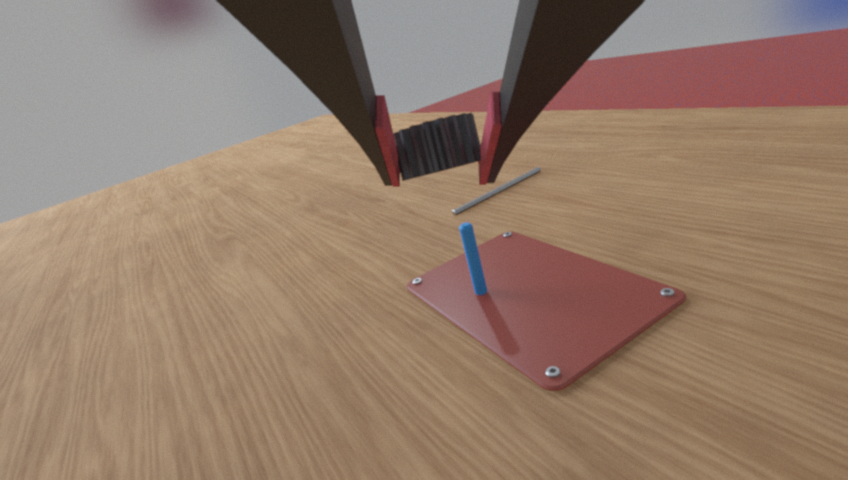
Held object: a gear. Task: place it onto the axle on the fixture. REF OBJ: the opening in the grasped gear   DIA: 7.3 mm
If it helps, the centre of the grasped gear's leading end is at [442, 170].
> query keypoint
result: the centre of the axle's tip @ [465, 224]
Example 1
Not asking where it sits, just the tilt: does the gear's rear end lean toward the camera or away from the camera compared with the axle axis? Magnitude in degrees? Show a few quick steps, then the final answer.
If it were straight, the gear would be seen about 74° from end-on
It's seen about 91° from end-on
Its rear end leans 91 - 74 = 17° away from the camera, so its leading end points toward the camera
Final answer: away, 17 deg
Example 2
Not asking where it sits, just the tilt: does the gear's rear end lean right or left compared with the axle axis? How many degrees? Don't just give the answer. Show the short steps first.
Leading end at [442, 170]
10 mm back along its center line: [435, 140]
If it were straight, that would be at [435, 140]
The difference has a component of 0.1 px left
At about 3.13 px/mm, that's 0.1 / 3.13 = 0.0 mm
Its rear end leans asin(0.0 / 10) = 0° that way
Final answer: 0 deg
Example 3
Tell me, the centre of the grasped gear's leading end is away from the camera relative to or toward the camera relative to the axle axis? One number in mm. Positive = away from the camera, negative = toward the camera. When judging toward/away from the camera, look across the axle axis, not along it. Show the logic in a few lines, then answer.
Leading end at [442, 170], axle at [465, 224]
Gap along the axis ≈ 27.7 mm
Pushed straight on, it lands at [461, 245]
Its miss has a component of 19.4 px toward the camera
Scale that way ≈ 1.11 px/mm
Offset = 19.4 / 1.11 = 17.5 mm
Final answer: -17.5
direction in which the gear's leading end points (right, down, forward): [0.25, 0.96, 0.12]
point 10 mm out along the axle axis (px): [459, 200]
